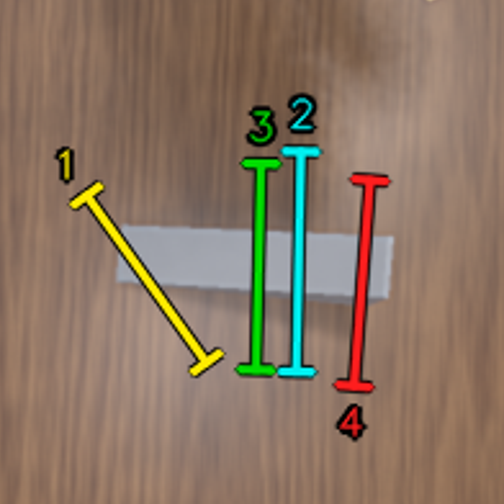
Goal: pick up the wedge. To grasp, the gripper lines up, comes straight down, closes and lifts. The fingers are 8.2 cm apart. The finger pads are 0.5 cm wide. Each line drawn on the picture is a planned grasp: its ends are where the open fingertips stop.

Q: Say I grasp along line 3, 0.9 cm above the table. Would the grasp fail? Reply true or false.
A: false
